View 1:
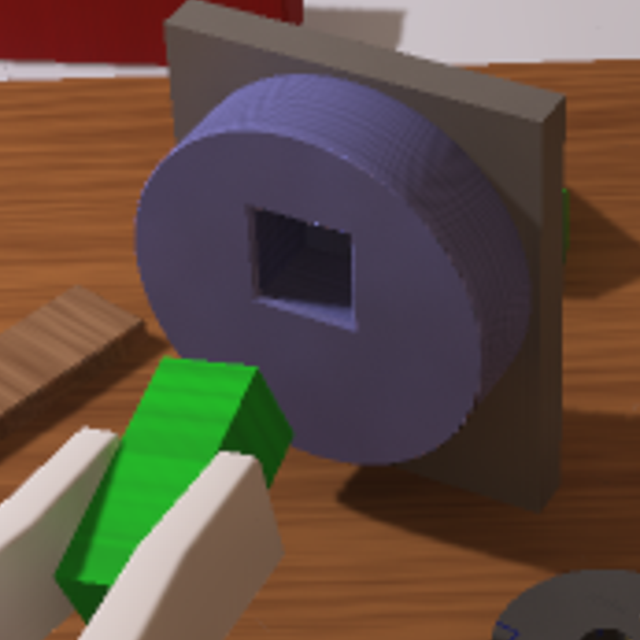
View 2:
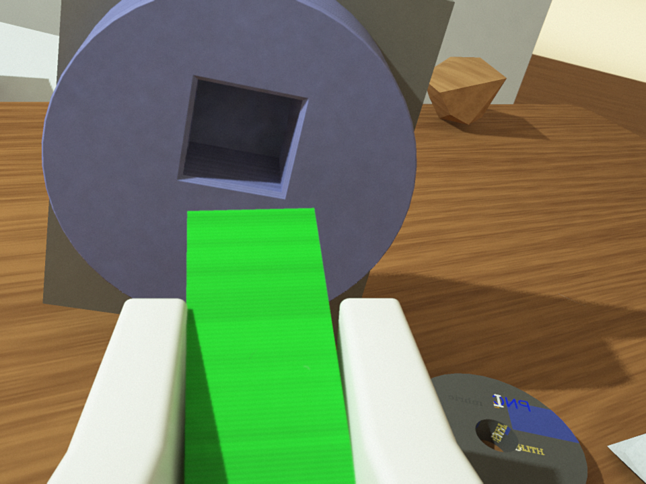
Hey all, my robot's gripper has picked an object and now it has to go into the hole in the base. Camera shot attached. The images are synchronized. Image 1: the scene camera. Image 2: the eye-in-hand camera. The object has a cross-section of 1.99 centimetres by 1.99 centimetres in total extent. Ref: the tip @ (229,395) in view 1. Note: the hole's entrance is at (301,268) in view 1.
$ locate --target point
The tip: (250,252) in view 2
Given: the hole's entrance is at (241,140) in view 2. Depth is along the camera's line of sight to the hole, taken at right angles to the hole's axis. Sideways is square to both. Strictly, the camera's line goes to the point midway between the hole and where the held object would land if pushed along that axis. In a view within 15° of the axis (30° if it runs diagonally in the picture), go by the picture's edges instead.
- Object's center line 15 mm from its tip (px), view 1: (197,461)
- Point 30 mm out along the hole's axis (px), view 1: (220,357)
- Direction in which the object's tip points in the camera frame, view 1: [0.36, -0.80, 0.48]
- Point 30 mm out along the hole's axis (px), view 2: (238,210)
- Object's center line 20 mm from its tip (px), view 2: (257,351)
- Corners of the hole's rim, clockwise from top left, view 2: (197,80), (303,101), (281,194), (182,176)
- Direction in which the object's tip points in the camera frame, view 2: [-0.12, -0.73, 0.67]
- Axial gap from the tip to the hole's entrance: 33 mm
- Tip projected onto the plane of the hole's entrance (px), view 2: (251,168)
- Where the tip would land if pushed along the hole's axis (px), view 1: (317,297)
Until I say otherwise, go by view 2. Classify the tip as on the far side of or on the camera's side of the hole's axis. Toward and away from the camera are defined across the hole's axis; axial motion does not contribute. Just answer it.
Far side
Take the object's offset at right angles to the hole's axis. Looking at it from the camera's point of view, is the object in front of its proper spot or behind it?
behind
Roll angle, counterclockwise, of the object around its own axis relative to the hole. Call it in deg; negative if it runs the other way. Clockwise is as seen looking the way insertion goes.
+10
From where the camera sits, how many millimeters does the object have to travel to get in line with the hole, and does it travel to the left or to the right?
2 mm, to the left
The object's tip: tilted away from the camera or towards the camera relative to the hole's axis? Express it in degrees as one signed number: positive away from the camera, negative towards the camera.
-17
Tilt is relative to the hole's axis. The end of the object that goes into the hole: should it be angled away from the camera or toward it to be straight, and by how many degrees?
Away from the camera, 17°
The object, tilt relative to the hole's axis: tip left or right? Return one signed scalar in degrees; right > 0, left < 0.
-4
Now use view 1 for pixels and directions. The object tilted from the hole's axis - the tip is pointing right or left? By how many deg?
Left, 14 degrees
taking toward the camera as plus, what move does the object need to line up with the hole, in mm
+3 mm
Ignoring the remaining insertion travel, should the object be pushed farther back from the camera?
No.
